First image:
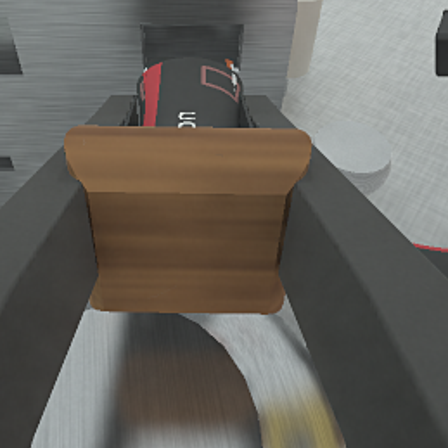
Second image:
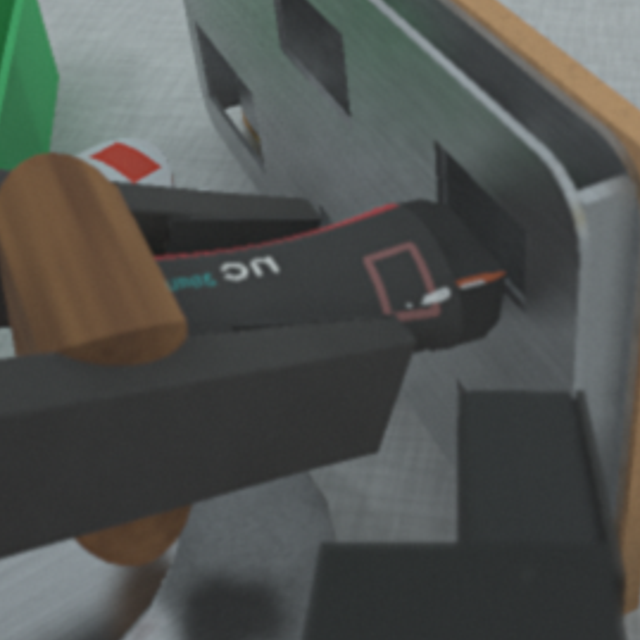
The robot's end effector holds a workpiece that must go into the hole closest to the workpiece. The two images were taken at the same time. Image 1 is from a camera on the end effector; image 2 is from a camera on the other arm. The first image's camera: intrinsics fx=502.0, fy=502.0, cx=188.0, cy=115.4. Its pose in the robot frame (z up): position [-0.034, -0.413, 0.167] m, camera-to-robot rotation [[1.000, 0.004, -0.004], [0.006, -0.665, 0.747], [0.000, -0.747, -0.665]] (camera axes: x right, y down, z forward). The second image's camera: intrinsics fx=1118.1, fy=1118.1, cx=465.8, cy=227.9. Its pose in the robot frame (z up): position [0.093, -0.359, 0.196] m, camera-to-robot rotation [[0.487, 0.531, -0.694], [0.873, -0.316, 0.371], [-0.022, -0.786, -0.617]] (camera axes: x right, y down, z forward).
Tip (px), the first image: (190, 72)
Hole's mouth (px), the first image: (191, 48)
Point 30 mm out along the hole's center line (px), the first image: (191, 116)
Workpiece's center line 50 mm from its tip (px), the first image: (187, 181)
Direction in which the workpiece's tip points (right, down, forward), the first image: [0.01, -0.56, 0.83]
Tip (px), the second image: (472, 261)
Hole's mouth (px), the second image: (478, 224)
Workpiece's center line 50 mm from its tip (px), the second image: (182, 333)
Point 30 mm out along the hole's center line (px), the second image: (310, 284)
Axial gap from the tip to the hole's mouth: 1 mm
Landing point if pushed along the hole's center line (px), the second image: (477, 259)
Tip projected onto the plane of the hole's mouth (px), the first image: (190, 70)
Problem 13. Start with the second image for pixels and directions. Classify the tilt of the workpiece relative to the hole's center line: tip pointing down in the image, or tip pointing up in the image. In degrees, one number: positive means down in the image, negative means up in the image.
+6
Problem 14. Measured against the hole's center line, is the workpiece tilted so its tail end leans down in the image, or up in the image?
Up
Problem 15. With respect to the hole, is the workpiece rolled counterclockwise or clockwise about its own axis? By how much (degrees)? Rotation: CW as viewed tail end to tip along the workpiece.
0°
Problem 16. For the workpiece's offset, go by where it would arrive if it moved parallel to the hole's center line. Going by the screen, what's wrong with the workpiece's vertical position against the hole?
It's low
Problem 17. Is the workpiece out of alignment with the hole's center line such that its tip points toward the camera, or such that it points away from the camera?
Away
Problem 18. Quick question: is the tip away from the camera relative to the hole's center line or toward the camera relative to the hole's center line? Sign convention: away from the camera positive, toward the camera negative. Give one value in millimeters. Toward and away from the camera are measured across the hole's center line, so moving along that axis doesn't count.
+6
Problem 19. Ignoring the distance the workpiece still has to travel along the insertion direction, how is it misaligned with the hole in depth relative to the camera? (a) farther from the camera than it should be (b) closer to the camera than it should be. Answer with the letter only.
a
